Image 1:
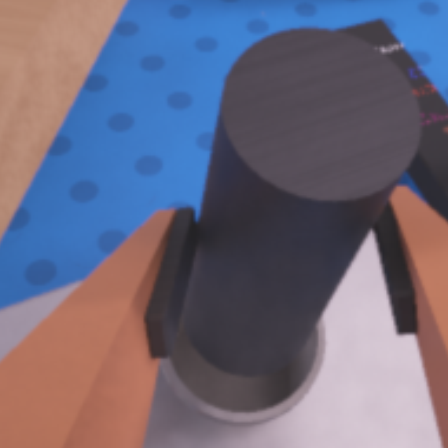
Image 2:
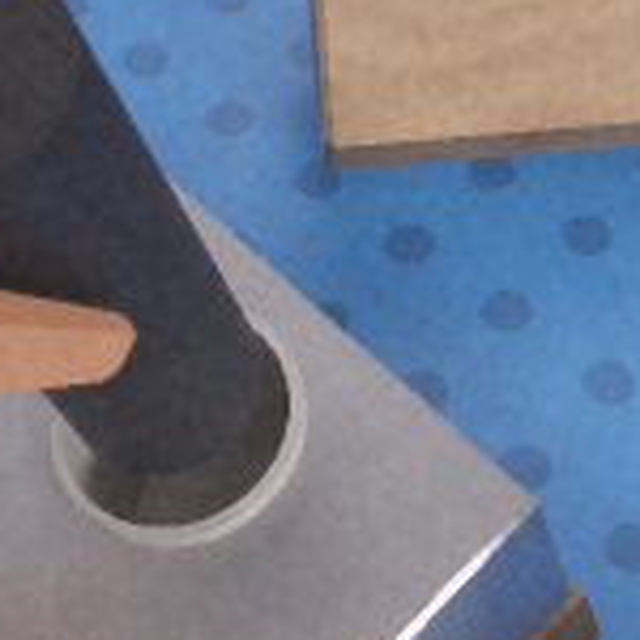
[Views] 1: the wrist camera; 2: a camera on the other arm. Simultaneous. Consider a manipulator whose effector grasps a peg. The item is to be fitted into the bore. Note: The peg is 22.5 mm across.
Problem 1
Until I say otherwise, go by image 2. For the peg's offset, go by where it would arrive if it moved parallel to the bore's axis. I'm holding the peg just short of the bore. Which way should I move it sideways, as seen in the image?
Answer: Left.
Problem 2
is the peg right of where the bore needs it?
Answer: yes
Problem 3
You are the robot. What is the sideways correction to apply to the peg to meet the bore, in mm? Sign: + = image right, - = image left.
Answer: -1 mm
